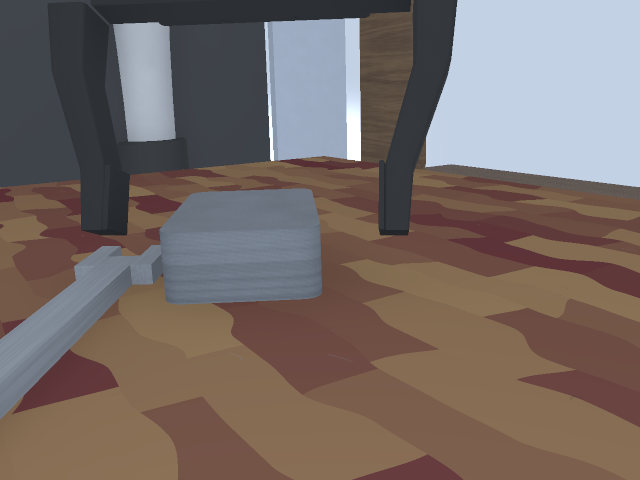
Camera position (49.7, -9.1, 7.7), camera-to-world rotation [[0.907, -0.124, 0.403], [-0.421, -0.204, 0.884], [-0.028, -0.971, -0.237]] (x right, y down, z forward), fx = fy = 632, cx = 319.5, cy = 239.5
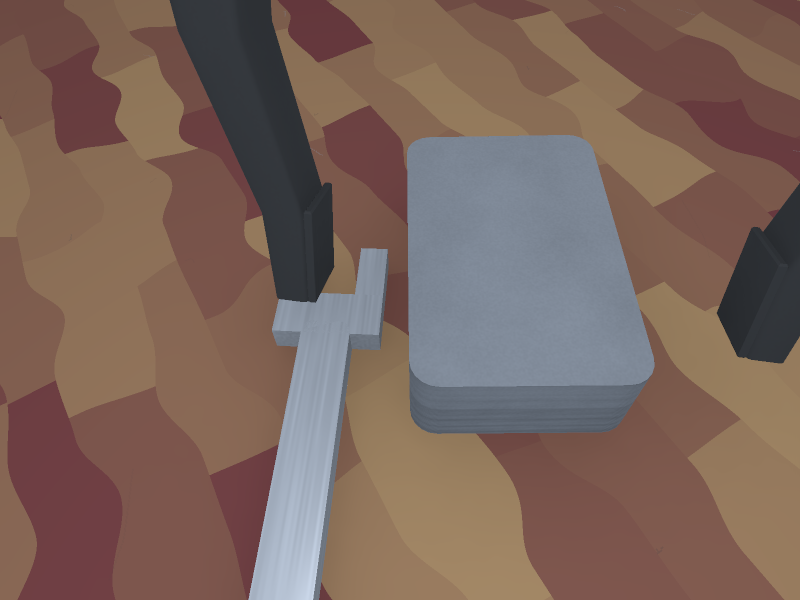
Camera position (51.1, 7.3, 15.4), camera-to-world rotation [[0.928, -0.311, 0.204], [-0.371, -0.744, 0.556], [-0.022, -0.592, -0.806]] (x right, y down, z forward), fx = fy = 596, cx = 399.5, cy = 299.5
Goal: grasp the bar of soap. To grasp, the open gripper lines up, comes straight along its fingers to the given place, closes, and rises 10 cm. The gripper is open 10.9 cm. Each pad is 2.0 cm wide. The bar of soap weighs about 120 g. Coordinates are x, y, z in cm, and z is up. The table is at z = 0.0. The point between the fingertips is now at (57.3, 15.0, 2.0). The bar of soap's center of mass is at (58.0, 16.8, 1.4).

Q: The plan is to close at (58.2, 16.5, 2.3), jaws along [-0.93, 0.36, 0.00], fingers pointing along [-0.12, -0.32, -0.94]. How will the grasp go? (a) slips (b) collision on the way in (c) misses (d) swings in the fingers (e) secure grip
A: e
